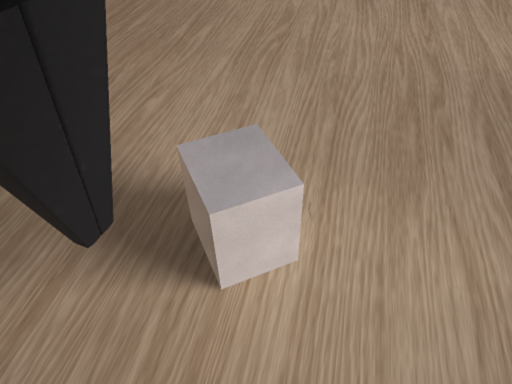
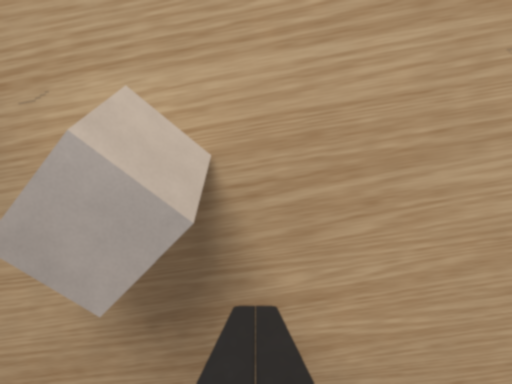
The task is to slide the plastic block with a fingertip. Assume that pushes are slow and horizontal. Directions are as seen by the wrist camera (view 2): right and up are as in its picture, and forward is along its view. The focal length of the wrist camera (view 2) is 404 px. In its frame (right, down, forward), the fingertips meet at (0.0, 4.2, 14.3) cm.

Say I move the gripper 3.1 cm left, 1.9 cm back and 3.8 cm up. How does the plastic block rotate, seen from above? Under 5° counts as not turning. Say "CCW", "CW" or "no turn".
CCW
